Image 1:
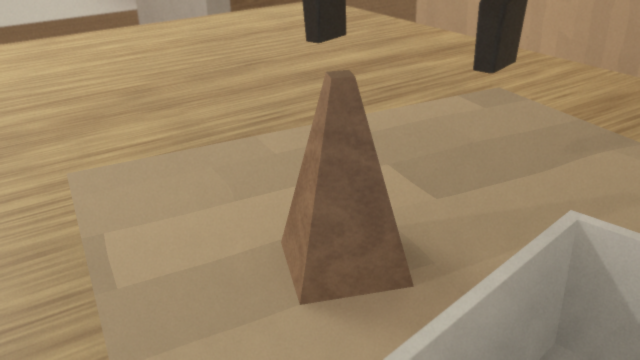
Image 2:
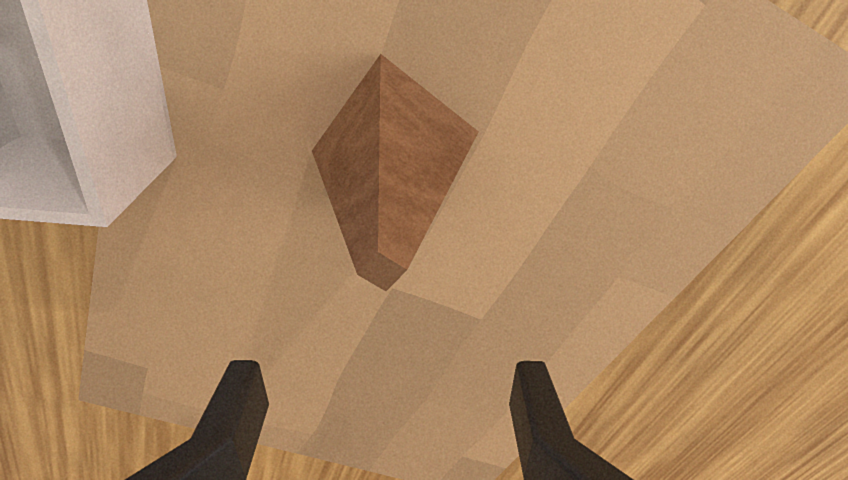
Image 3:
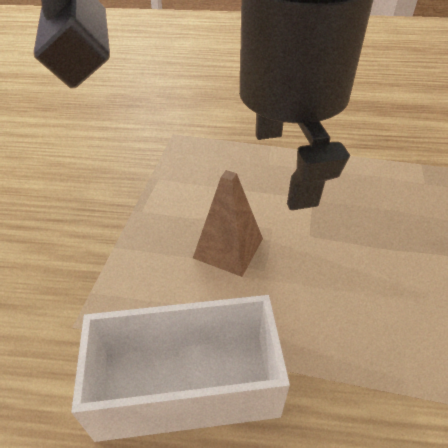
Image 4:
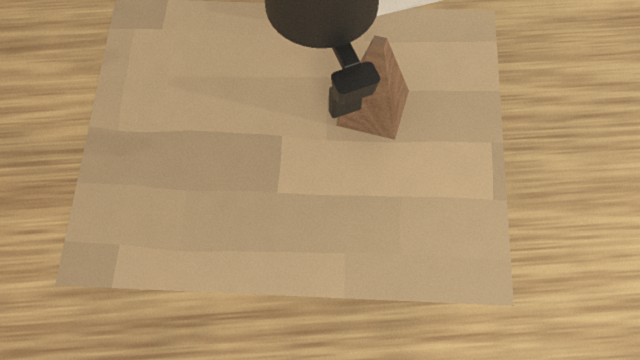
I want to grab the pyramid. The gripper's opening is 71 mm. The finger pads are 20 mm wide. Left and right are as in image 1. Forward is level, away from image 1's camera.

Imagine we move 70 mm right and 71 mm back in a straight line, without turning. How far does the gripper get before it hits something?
All the way
